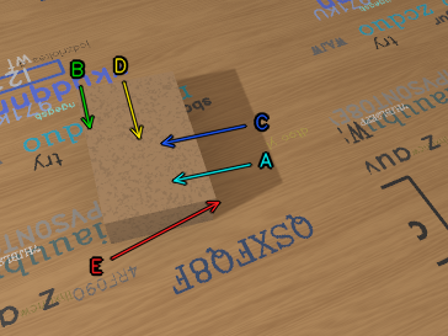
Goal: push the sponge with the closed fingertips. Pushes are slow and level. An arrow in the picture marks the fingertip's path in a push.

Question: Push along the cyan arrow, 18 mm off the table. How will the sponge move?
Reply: It slides, and turns clockwise by about 20° (seen from above).
